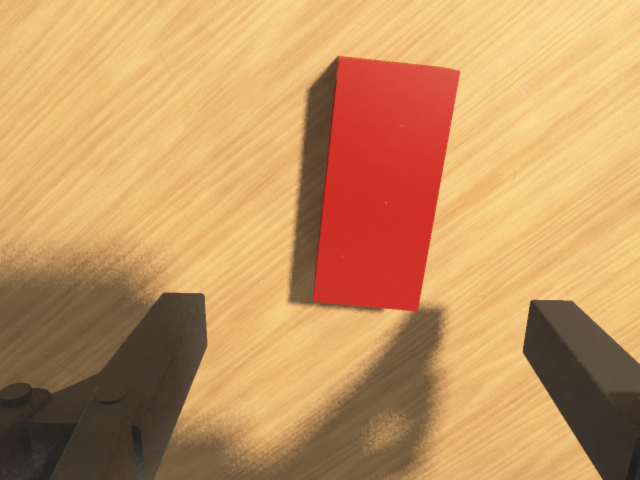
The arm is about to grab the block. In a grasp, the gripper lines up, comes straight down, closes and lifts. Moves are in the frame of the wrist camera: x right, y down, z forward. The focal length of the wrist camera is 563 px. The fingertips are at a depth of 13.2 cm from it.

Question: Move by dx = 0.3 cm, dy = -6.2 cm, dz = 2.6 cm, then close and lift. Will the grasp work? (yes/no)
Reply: yes

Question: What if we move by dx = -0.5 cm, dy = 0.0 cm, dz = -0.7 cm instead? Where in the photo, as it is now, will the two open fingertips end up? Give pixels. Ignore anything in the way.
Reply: (178, 325) and (516, 332)

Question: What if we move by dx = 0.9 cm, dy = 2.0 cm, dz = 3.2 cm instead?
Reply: (259, 374) and (516, 380)

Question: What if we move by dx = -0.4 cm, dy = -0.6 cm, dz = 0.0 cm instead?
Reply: (188, 297) and (508, 303)

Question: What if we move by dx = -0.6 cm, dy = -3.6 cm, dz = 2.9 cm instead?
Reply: (207, 179) and (468, 184)

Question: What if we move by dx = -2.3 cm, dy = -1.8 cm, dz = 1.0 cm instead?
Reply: (121, 243) and (418, 248)

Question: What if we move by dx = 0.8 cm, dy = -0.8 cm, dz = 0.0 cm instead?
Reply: (240, 287) and (560, 293)
